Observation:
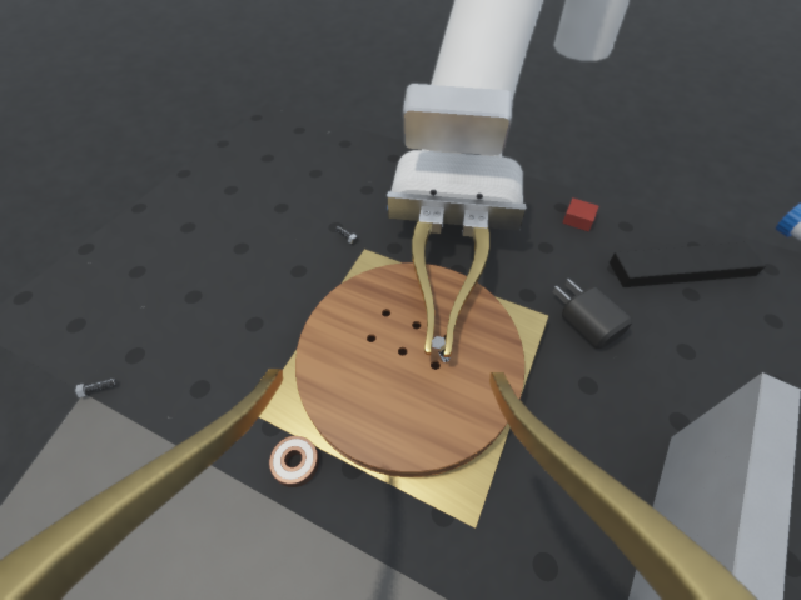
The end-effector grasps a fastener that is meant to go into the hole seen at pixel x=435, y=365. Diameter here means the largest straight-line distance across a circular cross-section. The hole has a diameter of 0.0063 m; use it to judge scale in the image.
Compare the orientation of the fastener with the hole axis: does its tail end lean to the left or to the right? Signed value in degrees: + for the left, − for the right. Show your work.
Tip at (445, 358)
20 mm back along its center line: (438, 343)
If it were straight, that would be at (448, 344)
The difference has a component of 9.6 px to the left
At about 1.7 px/mm, that's 9.6 / 1.7 = 5.6 mm
Its tail end leans asin(5.6 / 20) = 16° that way, so its tip points to the right
Answer: 16

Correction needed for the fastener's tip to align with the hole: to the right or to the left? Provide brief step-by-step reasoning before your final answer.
Tip at (445, 358), hole at (435, 365)
Gap along the axis ≈ 0.8 mm
Pushed straight in, it lands at (445, 359)
Its miss has a component of 9.7 px to the right
Scale that way ≈ 1.61 px/mm
Offset = 9.7 / 1.61 = 6.0 mm
Answer: left

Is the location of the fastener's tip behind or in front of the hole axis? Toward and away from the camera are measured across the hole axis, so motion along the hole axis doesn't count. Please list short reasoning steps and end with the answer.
Tip at (445, 358), hole at (435, 365)
Gap along the axis ≈ 0.8 mm
Pushed straight in, it lands at (445, 359)
Its miss has a component of 7.2 px away from the viewer
Scale that way ≈ 1.45 px/mm
Offset = 7.2 / 1.45 = 5.0 mm
Answer: behind

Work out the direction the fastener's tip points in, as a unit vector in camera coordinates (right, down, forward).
[0.30, 0.56, 0.77]

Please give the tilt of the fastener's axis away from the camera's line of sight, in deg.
30
